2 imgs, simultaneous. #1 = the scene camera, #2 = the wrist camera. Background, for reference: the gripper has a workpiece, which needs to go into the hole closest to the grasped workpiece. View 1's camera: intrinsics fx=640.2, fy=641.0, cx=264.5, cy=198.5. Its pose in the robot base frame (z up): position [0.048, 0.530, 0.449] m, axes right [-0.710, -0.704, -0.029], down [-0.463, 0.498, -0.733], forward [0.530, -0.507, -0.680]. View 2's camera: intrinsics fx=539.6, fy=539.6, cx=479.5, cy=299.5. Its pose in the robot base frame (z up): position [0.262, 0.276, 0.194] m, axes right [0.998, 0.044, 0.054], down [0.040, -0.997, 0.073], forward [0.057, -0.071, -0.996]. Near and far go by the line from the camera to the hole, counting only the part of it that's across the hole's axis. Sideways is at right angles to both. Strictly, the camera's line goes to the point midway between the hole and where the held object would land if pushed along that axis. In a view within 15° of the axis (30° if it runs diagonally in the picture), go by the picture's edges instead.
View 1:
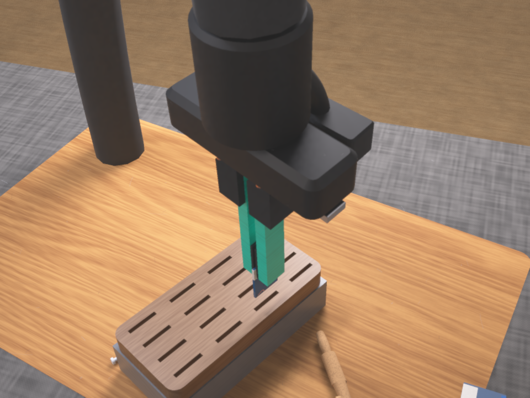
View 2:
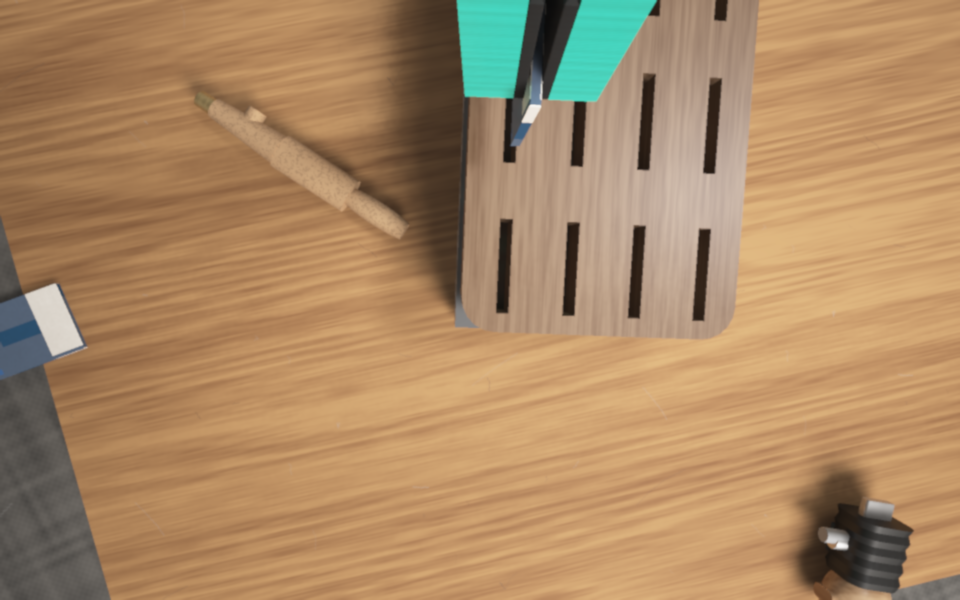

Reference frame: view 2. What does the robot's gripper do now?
It's lined up and straight, so push it straight in.
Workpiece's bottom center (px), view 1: x=265, y=288
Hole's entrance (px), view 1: x=266, y=300
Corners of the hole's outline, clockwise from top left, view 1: x=253, y=308, x=276, y=290, x=279, y=292, x=256, y=311
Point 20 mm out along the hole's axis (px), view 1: x=265, y=284
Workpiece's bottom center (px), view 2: x=517, y=94
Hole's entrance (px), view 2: x=511, y=114
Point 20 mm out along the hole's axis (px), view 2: x=521, y=90
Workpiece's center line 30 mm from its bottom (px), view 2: x=537, y=41
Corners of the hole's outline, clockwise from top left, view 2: x=507, y=64, x=520, y=64, x=515, y=163, x=502, y=162
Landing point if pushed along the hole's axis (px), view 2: x=510, y=112
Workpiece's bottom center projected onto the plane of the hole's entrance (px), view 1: x=266, y=301
